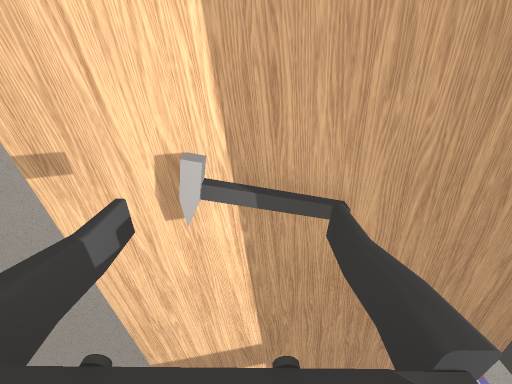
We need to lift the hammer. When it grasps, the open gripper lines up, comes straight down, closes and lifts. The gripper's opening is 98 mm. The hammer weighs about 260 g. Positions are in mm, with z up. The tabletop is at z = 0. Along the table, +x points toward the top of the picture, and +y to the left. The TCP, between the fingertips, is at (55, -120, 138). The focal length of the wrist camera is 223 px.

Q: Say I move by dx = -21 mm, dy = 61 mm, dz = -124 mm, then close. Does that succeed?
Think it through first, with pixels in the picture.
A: Open fingertips: (135, 163) and (231, 166)
Their height above the table: 14 mm
Way in: clear.
The fingers overlap it by 8 mm from their tips.
Width at the pads: 20 mm
Once gripped, the pads press on it head-on.
Weight: about 260 g
Center of mass: (202, 187), 29 mm horizontally from the middle of where it's gripped
The pads can hold that.
Answer: Yes.
